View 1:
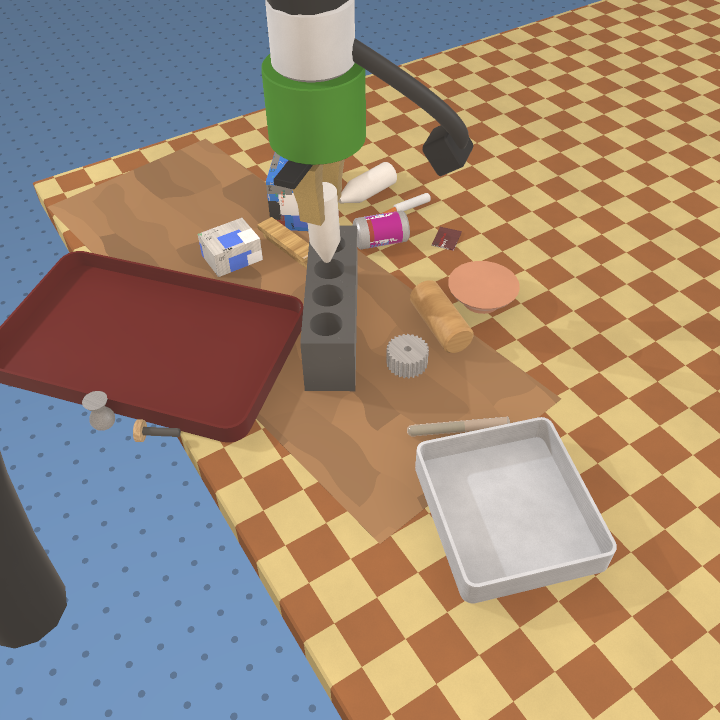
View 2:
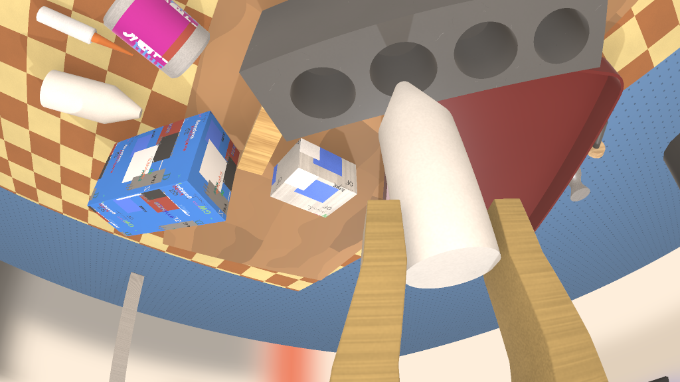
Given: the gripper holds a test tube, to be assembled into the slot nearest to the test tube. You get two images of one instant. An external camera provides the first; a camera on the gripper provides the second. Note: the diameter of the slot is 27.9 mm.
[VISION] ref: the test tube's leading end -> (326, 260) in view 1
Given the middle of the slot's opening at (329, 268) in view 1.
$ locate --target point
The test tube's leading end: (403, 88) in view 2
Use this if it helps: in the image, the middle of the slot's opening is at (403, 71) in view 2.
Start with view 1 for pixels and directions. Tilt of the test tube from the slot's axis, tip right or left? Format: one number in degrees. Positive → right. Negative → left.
2
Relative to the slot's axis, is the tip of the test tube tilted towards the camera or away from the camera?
Away
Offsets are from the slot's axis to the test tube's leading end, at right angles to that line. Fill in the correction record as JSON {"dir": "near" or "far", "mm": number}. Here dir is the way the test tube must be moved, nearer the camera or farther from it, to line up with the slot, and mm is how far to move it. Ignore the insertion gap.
{"dir": "near", "mm": 2.0}
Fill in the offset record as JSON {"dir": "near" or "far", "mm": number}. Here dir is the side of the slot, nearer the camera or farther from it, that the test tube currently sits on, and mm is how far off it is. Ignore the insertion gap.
{"dir": "far", "mm": 2.0}
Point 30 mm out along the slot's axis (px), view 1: (328, 242)
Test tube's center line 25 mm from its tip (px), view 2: (417, 132)
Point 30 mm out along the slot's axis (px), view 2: (416, 120)
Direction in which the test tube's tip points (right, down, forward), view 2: [-0.06, -0.81, 0.58]
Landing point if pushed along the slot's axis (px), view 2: (400, 75)
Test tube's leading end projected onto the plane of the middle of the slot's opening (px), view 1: (327, 267)
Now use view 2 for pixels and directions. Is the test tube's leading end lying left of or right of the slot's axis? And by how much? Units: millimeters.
1.8 mm left
